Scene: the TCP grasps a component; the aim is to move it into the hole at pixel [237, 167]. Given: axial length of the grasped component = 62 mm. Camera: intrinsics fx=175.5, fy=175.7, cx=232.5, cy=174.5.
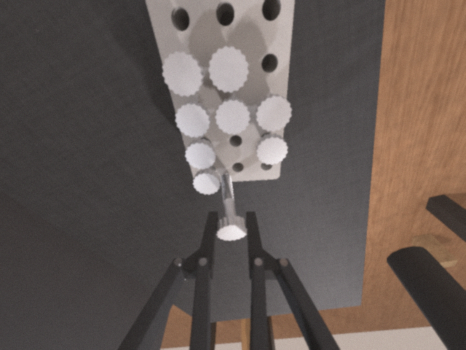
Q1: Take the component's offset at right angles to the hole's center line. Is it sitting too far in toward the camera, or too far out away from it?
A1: Too far out away from it
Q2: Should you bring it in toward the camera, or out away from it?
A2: In toward the camera
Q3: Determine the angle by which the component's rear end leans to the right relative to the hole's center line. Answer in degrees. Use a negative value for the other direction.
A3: 7
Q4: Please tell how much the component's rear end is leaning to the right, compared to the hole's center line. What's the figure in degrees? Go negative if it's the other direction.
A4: 7
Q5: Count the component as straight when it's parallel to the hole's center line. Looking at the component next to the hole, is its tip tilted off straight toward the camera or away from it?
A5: Its tip is tilted off toward the camera.
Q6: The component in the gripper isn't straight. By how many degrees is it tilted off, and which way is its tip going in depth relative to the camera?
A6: 8°, tip toward the camera
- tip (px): [225, 176]
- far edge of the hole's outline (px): [237, 172]
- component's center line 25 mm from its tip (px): [228, 195]
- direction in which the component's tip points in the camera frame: [-0.11, -0.69, 0.71]
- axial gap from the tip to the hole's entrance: 2 mm
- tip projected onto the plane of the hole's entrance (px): [225, 175]
